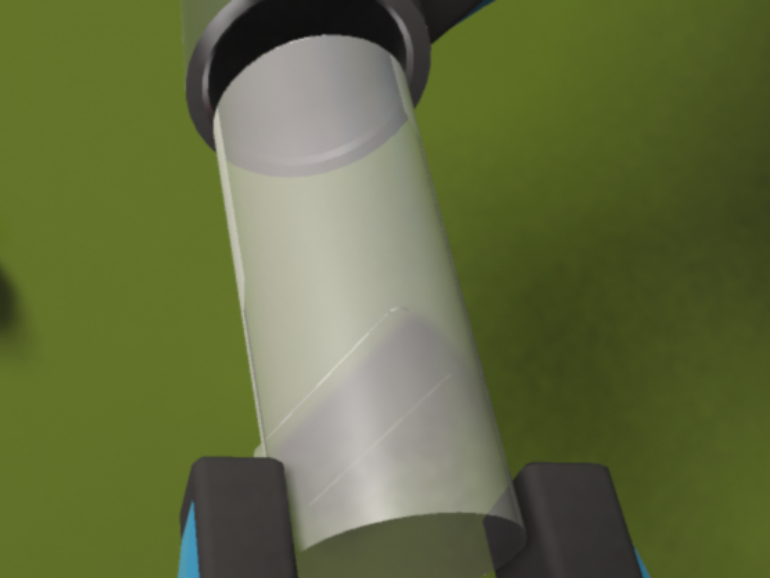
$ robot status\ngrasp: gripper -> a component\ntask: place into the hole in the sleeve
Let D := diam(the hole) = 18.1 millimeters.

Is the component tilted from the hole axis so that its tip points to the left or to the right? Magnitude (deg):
Left, 2 degrees
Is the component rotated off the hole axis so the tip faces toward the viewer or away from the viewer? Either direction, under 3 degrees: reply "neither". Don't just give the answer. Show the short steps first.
If it were straight, the component would be seen about 39° from end-on
It's seen about 46° from end-on
Its back end leans 46 - 39 = 7° away from the viewer, so its tip points toward the viewer
Answer: Toward
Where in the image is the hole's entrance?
(306, 82)
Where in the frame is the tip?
(307, 107)
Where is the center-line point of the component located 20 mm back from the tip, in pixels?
(345, 289)
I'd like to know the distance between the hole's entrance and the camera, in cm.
10.3 cm
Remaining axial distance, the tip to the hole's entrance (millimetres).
3.3 mm
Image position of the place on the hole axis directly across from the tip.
(310, 106)
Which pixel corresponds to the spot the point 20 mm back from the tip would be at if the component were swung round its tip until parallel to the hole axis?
(332, 271)
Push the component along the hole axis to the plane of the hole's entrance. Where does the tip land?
(304, 83)
